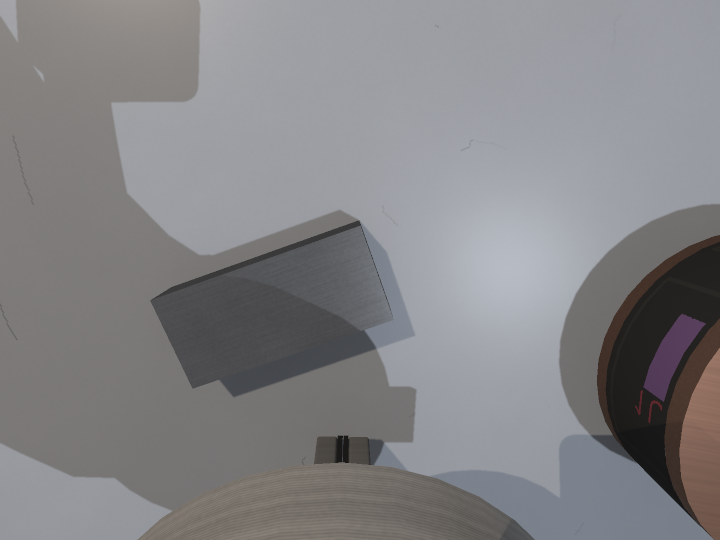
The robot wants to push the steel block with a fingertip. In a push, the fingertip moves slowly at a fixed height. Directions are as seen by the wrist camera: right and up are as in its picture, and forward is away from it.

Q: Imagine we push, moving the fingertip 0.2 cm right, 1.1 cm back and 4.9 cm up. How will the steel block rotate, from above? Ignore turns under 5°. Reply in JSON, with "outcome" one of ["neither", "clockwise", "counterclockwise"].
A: {"outcome": "counterclockwise"}

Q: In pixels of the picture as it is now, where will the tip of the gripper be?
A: (347, 295)

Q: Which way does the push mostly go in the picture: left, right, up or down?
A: up

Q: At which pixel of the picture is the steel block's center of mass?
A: (277, 302)

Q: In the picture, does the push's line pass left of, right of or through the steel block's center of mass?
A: Right of it

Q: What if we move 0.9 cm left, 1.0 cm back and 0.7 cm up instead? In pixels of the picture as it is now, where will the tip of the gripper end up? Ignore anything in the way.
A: (308, 447)
